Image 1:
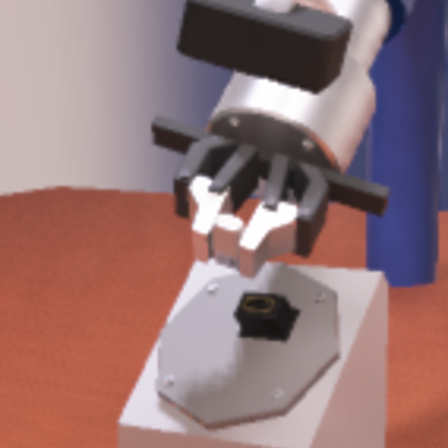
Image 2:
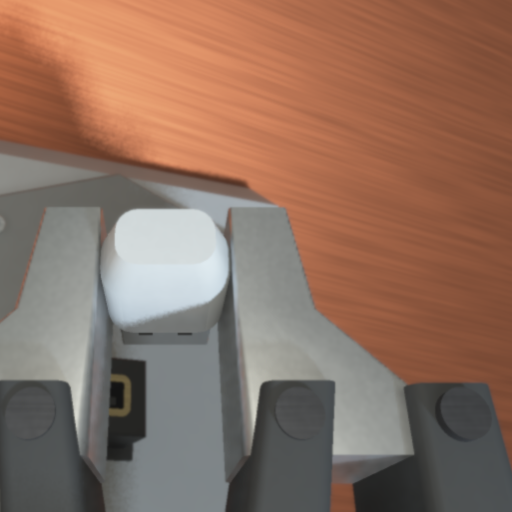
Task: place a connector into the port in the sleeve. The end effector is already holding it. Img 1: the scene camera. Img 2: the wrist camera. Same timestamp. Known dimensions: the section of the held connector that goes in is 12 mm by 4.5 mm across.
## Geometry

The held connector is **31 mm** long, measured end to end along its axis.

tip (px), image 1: [228, 263]
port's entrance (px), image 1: [258, 304]
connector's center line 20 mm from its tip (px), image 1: [228, 237]
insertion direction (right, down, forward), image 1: [0.41, 0.57, 0.72]
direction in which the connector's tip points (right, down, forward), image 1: [0.07, 0.49, 0.87]
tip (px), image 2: [165, 329]
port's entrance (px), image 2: [91, 393]
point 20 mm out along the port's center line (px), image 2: [128, 364]
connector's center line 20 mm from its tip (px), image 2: [165, 276]
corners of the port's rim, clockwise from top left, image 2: [58, 376], [124, 381], [124, 409], [56, 405]
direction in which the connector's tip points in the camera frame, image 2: [0.00, 0.55, 0.84]
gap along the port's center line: 31.6 mm
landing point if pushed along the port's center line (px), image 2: [99, 382]
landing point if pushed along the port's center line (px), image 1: [254, 307]

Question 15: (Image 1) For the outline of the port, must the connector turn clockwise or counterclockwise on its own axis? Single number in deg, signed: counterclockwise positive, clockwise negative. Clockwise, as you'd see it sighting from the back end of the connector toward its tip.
1

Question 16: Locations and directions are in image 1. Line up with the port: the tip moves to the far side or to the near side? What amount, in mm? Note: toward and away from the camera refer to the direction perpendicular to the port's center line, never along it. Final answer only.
0.4 mm to the far side

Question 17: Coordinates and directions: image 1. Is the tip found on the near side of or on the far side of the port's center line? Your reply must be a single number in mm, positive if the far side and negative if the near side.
-0.4

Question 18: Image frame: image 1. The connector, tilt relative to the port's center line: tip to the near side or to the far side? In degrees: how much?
16° to the far side

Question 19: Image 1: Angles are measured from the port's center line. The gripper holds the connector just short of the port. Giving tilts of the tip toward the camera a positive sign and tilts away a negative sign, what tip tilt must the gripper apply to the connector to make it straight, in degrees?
+16°
